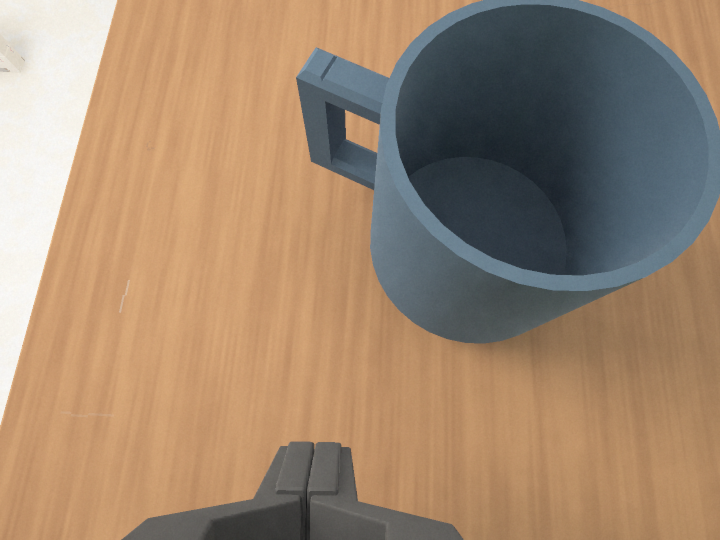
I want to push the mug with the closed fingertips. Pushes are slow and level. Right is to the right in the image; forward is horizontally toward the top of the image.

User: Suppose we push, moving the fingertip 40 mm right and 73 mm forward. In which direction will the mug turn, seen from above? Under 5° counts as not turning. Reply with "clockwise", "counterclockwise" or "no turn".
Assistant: no turn
